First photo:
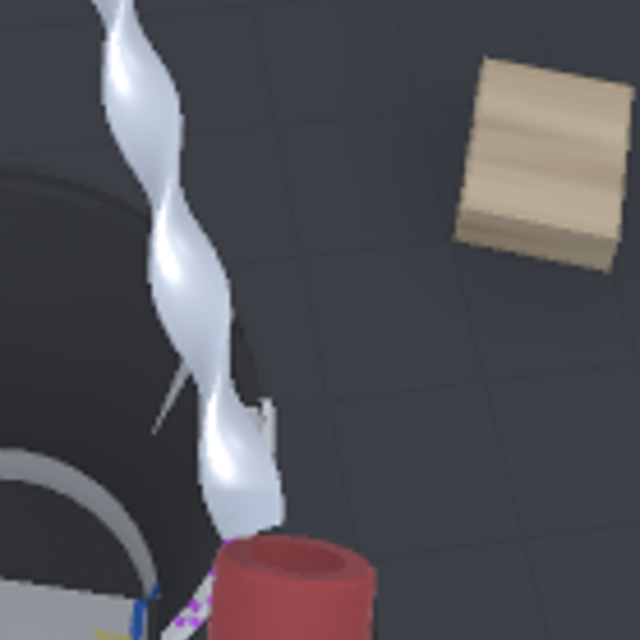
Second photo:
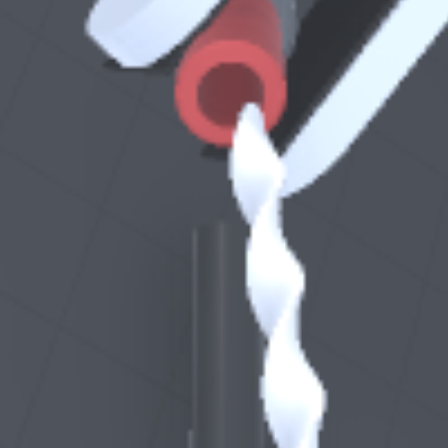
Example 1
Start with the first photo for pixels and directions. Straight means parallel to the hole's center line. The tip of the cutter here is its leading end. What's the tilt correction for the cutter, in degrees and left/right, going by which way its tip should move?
22° left
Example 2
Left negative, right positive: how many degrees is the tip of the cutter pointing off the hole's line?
22°
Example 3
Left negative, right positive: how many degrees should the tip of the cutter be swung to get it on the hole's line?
-22°
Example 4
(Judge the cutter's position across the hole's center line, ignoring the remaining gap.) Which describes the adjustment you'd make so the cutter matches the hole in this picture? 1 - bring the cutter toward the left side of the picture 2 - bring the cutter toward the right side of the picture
2
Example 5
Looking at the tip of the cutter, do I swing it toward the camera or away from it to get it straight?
Away
